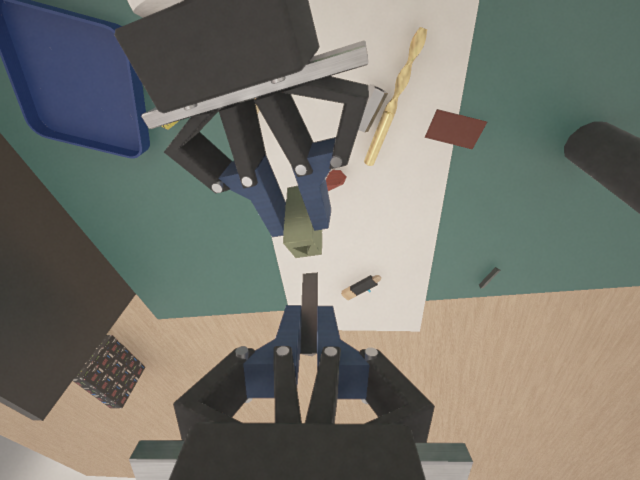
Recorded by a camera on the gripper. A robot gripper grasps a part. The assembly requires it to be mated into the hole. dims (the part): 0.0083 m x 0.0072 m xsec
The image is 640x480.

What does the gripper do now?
Twist the part 3.7° counterclockwise, as seen from its back end. Move the part 5 mm left and 12 mm toward the camera. Then push it straight in.
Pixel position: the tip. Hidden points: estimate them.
[311, 274]
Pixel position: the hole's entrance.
[303, 249]
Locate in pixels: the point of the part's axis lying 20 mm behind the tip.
[310, 312]
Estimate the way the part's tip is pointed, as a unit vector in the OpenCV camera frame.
[0.01, -0.86, 0.50]
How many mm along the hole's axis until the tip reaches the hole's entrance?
8 mm
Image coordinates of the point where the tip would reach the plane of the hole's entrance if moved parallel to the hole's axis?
[311, 260]
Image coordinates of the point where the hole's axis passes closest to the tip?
[302, 264]
